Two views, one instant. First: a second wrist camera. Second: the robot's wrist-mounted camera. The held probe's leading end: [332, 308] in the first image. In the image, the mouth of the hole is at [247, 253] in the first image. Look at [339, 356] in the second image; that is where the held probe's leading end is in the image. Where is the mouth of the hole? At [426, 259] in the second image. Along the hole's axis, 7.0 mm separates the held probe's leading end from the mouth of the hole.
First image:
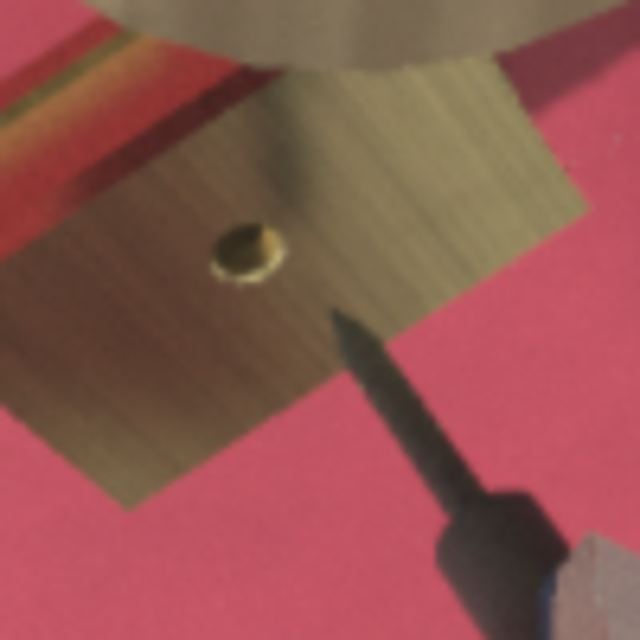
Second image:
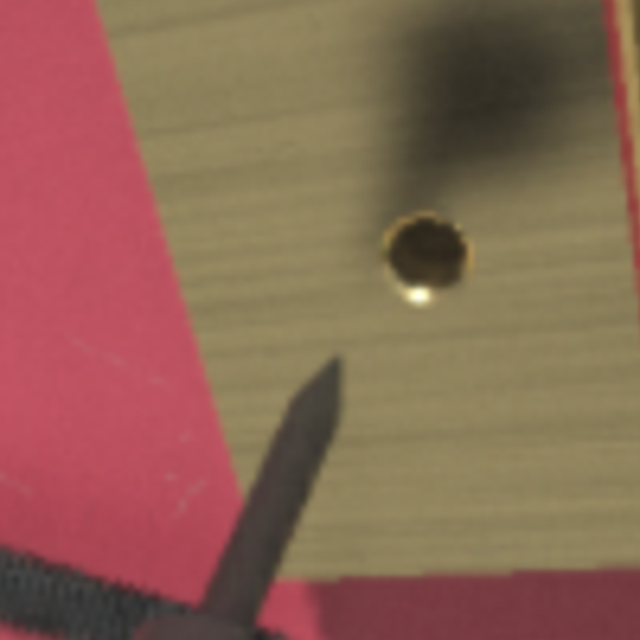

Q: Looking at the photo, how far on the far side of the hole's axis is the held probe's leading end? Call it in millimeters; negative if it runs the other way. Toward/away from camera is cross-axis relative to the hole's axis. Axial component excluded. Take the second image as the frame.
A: 7.4
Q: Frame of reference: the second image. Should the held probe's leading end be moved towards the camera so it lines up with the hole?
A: yes
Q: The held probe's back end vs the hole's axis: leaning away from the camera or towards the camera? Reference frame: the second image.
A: away
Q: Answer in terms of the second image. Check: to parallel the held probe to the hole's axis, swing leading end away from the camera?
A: yes
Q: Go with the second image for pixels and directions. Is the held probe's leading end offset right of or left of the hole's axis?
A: left
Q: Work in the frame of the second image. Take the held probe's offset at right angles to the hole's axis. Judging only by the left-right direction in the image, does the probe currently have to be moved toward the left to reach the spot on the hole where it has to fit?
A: No
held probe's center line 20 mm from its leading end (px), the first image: [415, 428]
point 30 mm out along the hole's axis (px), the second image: [341, 465]
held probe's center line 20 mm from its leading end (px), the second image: [267, 521]
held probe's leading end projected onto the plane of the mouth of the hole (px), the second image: [358, 314]
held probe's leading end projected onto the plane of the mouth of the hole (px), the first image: [314, 267]
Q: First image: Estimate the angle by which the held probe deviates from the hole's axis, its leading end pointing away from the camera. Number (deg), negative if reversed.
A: -2
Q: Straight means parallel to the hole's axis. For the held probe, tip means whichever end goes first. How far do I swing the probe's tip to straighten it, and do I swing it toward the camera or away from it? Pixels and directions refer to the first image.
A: 2°, away from the camera
